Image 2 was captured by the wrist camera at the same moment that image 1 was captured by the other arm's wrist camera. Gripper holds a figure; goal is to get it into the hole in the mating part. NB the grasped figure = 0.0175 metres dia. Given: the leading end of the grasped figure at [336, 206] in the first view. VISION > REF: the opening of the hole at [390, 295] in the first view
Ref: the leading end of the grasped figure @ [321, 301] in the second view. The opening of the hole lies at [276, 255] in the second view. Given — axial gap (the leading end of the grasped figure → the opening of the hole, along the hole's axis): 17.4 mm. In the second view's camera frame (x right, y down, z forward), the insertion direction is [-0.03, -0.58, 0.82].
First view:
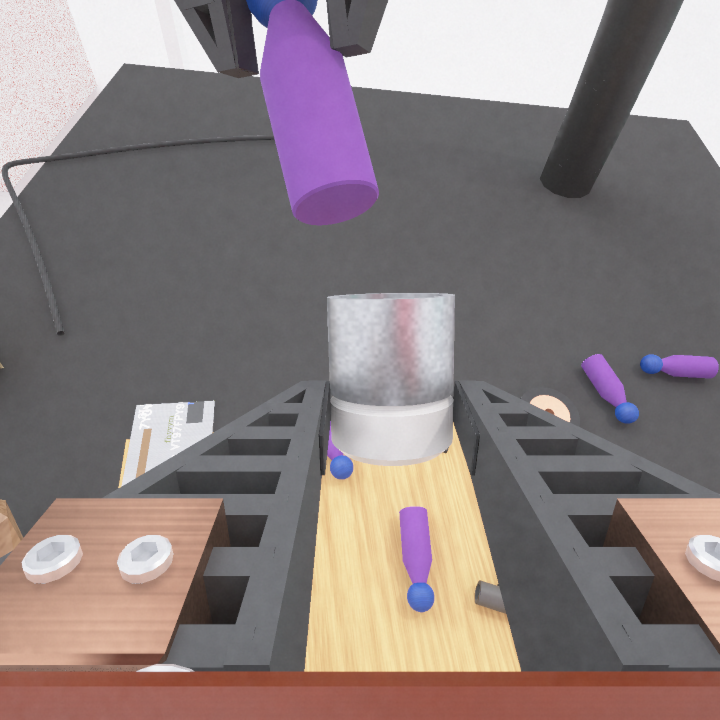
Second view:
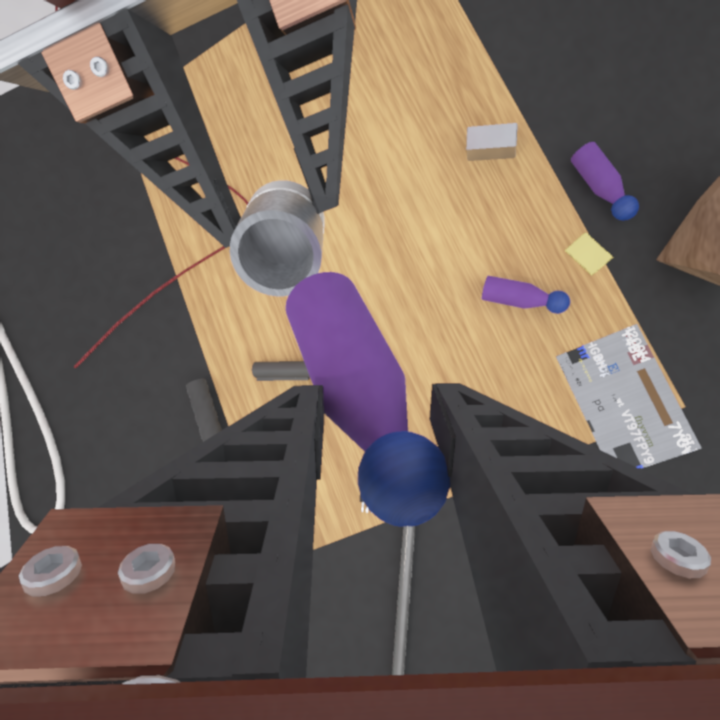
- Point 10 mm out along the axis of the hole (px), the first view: [389, 240]
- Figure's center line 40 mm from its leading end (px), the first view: [291, 26]
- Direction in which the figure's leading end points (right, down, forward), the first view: [0.24, 0.96, -0.11]
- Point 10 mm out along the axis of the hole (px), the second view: [271, 272]
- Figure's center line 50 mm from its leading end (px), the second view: [405, 482]
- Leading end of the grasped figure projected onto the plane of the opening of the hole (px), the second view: [323, 270]
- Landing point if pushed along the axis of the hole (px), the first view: [339, 294]
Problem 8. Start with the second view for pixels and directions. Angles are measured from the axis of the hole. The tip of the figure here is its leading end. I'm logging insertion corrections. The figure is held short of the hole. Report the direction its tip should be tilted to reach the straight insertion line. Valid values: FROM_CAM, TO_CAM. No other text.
FROM_CAM
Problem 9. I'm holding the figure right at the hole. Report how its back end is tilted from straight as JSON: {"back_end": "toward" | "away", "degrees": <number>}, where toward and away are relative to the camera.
{"back_end": "away", "degrees": 7}
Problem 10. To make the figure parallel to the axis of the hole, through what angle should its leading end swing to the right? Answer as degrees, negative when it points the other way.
20
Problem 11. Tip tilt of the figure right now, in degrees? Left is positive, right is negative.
+20°
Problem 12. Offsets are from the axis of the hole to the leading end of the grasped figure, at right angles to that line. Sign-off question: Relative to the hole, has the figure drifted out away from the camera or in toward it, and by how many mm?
Out away from the camera, 1.5 mm
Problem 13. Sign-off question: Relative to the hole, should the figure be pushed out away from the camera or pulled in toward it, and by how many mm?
In toward the camera, 1.5 mm
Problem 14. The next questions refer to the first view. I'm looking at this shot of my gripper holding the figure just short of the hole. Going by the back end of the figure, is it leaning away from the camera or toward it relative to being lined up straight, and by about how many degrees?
Away from the camera, 17°
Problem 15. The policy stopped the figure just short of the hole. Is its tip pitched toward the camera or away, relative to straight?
Its tip is pitched toward the camera.
